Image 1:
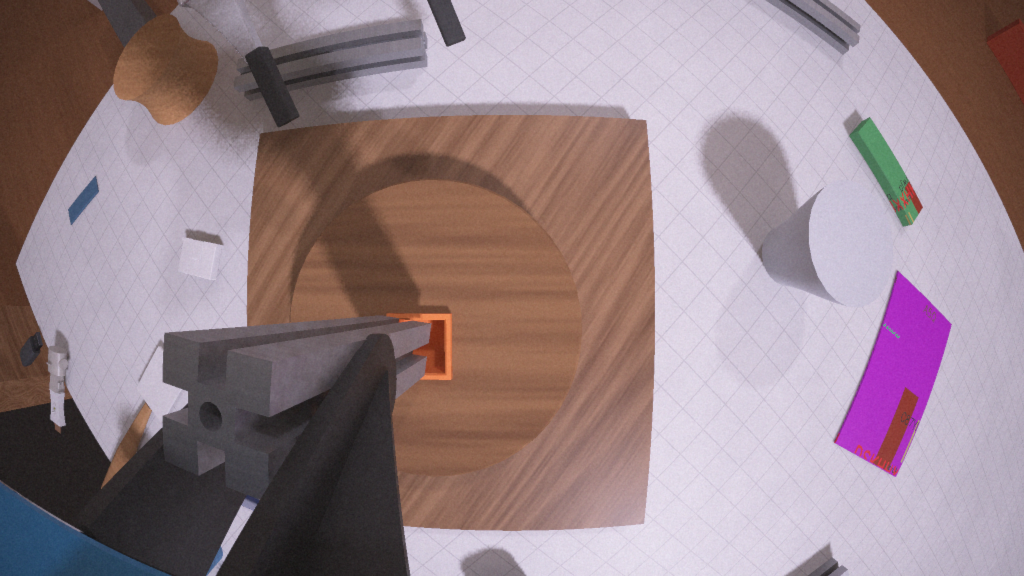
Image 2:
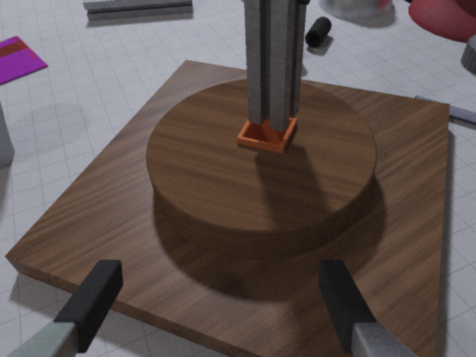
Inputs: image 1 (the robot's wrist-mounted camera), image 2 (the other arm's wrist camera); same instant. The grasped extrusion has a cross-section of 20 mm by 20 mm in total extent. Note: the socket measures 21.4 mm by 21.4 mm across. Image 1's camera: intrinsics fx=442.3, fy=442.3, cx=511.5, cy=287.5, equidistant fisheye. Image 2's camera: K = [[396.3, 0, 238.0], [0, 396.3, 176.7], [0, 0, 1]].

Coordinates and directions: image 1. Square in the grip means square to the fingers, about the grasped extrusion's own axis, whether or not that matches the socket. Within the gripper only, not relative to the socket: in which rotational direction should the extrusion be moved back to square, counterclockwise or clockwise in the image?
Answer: Counterclockwise
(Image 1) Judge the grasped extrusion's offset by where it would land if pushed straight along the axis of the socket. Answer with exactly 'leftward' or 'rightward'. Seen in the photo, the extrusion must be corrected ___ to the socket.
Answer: rightward
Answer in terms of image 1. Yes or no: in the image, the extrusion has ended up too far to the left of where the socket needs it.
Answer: Yes
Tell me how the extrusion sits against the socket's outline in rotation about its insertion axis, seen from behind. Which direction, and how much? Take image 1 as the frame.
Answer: Clockwise, 8 degrees
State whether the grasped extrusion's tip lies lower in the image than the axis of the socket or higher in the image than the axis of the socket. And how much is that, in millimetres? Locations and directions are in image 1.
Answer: Higher, 1.4 mm
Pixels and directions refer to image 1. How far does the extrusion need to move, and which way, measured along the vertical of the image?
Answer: 1.4 mm toward the bottom
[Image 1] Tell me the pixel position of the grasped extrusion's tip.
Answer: (402, 345)
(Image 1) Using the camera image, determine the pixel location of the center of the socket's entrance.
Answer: (418, 346)
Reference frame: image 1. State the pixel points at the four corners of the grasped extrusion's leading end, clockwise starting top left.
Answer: (380, 315), (431, 323), (424, 375), (374, 366)
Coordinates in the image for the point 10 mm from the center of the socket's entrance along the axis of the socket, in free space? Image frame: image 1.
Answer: (412, 349)
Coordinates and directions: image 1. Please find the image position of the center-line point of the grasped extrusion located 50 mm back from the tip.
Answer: (357, 362)
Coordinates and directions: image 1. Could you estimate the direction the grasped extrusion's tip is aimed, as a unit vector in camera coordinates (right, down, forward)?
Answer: [0.00, 0.03, 1.00]
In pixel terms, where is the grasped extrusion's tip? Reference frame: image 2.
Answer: (273, 116)
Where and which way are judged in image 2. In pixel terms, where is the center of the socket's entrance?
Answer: (267, 128)
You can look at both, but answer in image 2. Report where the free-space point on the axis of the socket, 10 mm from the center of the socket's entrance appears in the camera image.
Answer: (267, 113)
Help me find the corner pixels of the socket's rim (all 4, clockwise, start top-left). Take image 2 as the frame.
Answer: (256, 113), (291, 120), (280, 144), (242, 135)
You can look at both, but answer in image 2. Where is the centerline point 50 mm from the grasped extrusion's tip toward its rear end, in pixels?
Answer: (275, 25)
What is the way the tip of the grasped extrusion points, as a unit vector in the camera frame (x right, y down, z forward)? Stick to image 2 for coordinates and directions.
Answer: [0.05, 0.69, 0.72]
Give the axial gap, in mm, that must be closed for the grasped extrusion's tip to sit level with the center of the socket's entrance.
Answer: 10.1 mm
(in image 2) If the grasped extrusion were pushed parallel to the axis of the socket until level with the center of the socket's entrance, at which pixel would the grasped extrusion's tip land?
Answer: (273, 131)
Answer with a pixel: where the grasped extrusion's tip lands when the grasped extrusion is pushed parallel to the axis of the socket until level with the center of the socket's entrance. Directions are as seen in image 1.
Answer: (408, 343)
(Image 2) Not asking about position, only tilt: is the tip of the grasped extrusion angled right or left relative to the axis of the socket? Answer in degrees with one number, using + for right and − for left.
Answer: 0
